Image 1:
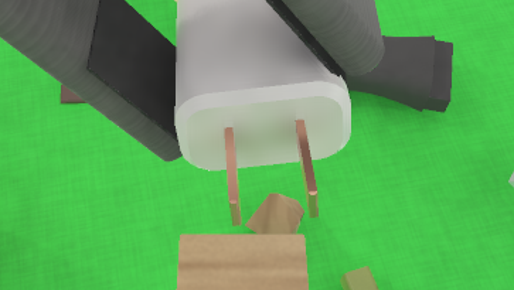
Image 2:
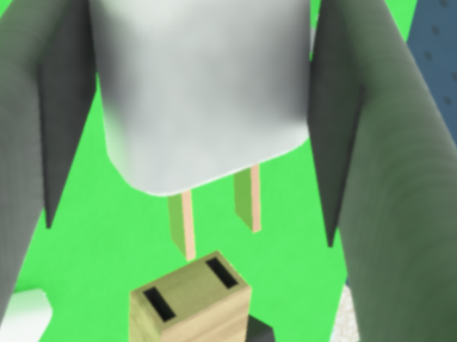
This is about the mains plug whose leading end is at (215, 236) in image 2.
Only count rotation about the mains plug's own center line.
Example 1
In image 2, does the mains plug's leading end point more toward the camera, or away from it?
away
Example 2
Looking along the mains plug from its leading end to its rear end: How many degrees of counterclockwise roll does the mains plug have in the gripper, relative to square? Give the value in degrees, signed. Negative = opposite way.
-30
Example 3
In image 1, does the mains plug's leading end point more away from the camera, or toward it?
toward
